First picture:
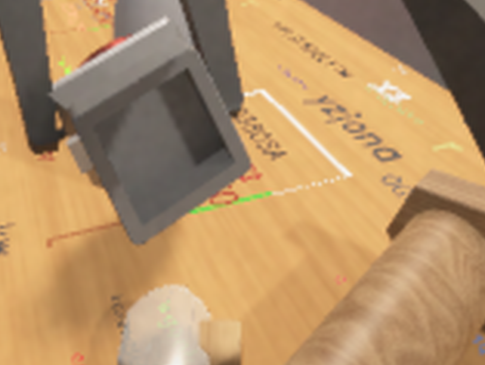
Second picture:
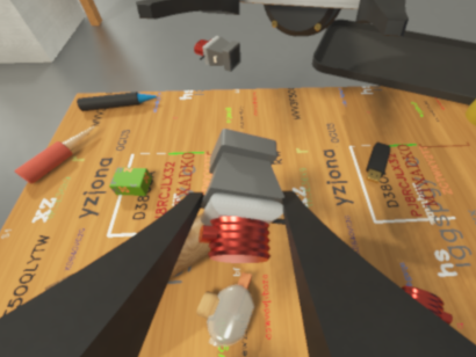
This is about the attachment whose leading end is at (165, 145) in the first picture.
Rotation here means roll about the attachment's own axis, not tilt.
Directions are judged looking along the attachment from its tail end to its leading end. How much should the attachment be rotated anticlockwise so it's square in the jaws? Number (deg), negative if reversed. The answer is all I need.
+22.1
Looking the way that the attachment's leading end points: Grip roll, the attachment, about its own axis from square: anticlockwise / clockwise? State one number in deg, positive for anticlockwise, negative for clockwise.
-22.1
